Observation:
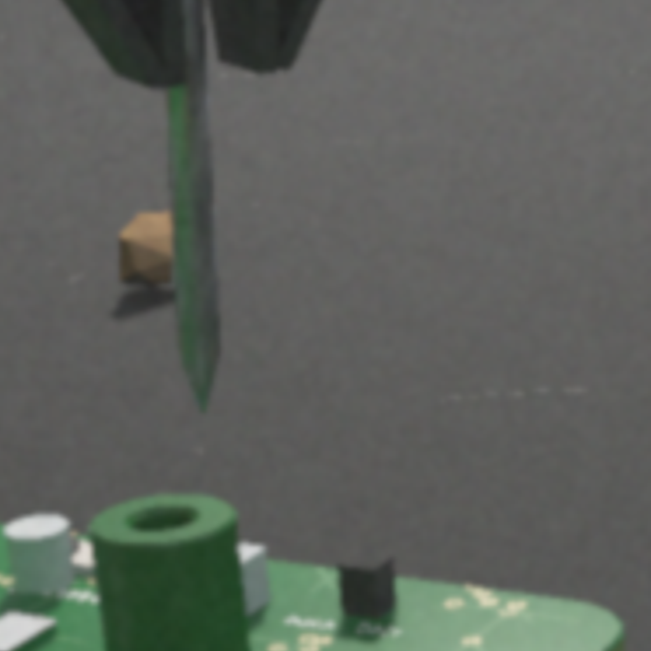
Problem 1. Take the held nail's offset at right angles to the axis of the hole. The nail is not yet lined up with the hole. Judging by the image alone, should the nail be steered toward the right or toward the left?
Toward the left

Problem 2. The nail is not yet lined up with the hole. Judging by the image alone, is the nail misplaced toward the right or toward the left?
Toward the right

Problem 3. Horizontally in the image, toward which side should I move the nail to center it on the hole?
The left.

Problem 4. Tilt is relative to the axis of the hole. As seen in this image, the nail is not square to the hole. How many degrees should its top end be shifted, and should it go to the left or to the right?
3 degrees, to the left
